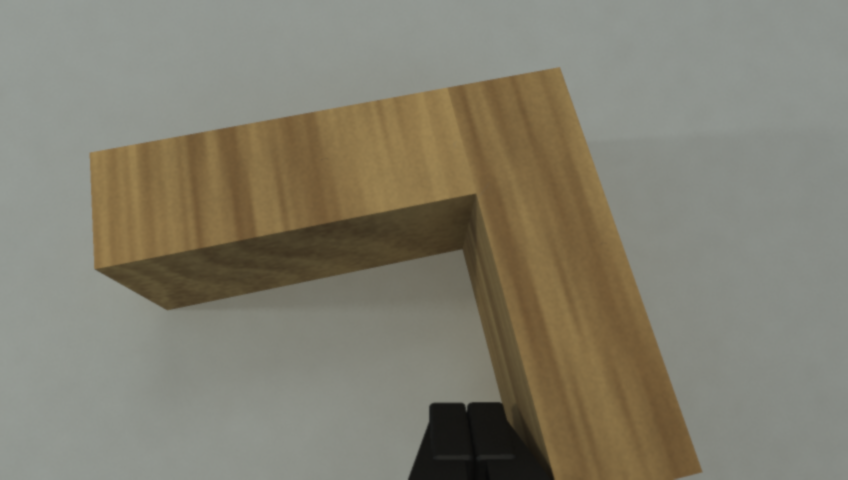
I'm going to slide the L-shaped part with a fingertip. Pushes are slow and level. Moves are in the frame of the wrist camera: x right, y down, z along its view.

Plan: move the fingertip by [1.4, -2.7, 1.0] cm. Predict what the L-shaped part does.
It slides, and turns counterclockwise by about 25° (seen from above).
